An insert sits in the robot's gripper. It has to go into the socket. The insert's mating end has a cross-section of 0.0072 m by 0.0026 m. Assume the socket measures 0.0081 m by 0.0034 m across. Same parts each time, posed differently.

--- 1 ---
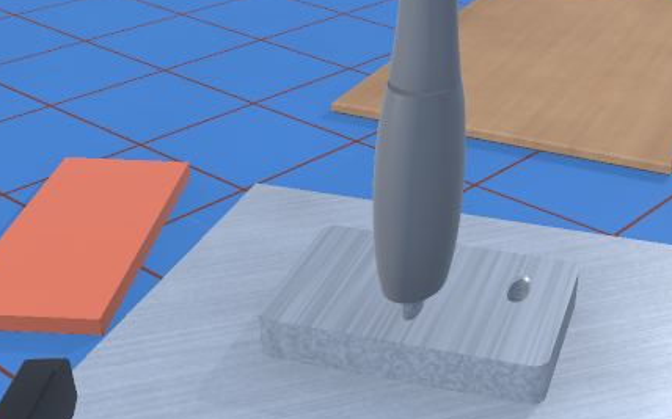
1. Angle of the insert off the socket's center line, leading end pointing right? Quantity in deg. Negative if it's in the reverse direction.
-2

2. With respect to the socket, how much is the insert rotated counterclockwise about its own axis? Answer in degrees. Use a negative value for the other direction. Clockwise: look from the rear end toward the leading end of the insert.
-2

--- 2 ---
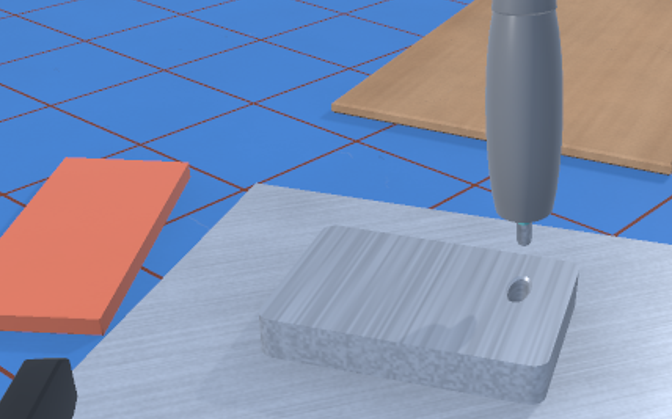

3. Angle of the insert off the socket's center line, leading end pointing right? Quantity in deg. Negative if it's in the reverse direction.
4

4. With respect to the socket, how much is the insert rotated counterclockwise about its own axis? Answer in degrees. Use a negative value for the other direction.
11

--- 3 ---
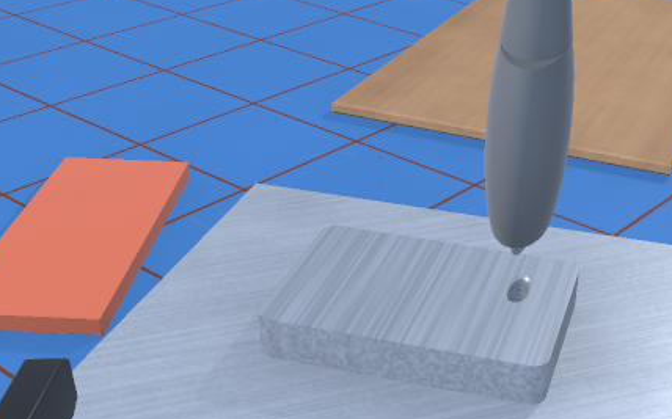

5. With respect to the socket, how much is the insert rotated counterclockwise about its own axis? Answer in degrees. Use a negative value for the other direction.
1

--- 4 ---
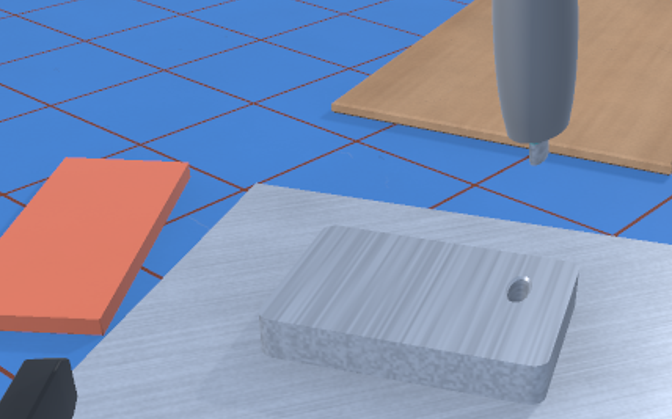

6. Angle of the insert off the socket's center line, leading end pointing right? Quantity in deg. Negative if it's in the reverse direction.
6

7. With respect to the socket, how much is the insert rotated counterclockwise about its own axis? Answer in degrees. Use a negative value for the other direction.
-5

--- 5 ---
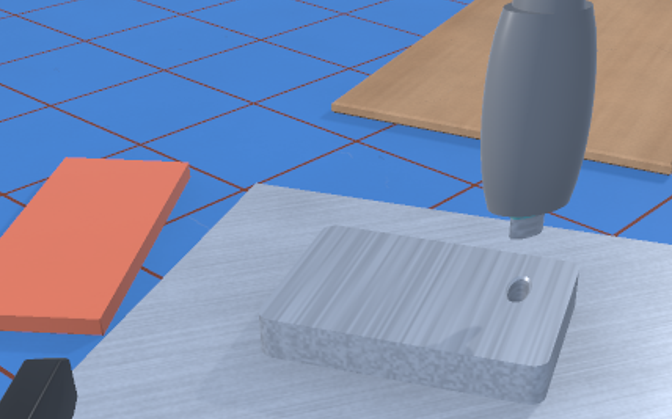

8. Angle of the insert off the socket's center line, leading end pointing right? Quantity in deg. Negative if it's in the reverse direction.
-1

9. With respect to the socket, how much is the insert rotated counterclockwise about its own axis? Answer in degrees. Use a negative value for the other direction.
-37

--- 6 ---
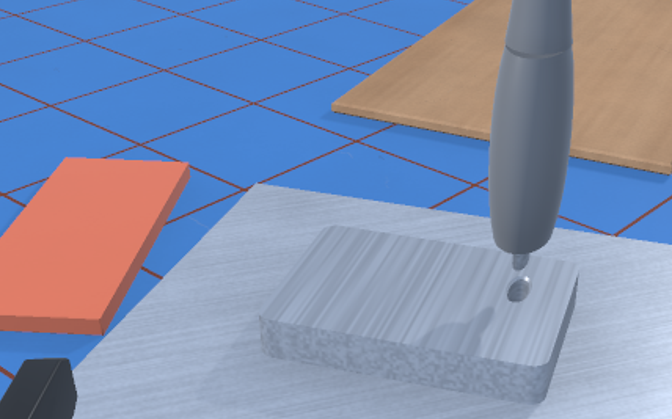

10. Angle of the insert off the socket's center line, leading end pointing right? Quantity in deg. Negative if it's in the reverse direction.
0

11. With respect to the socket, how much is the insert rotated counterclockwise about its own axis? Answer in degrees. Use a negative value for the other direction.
0

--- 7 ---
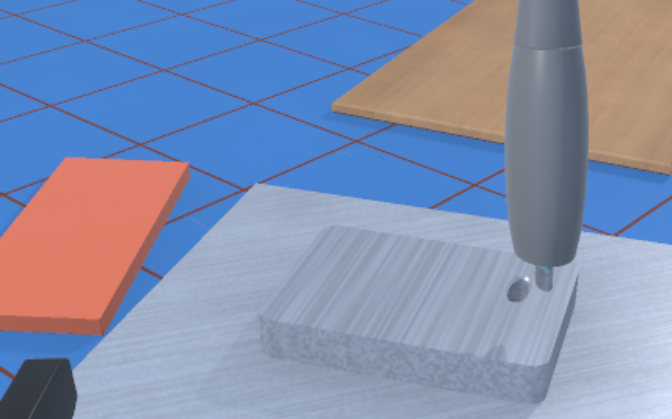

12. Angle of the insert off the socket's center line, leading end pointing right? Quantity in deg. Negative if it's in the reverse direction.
4

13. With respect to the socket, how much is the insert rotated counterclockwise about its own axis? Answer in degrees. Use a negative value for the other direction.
19

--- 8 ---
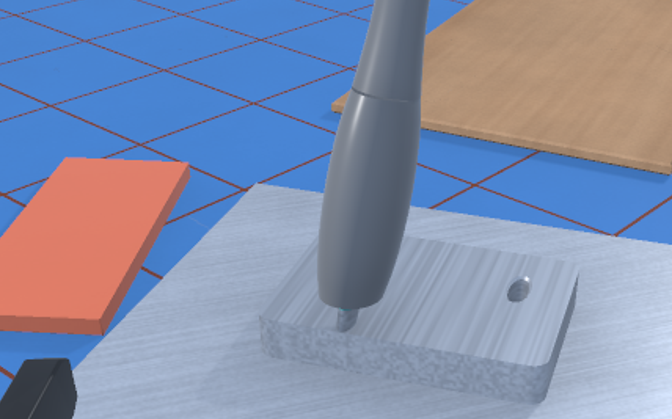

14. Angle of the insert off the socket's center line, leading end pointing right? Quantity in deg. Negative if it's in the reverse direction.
-9

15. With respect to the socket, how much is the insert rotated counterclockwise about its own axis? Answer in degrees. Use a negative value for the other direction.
-1
